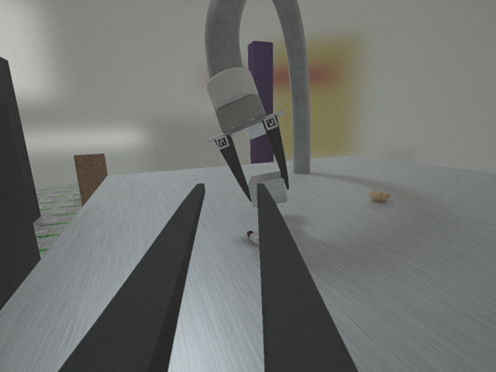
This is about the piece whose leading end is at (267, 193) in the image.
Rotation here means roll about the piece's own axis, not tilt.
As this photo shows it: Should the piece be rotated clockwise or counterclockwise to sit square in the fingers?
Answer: Counterclockwise
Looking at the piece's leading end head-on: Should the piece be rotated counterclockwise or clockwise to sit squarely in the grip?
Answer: Counterclockwise
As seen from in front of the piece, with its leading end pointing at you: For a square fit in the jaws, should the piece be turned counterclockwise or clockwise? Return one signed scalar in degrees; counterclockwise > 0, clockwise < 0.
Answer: +10
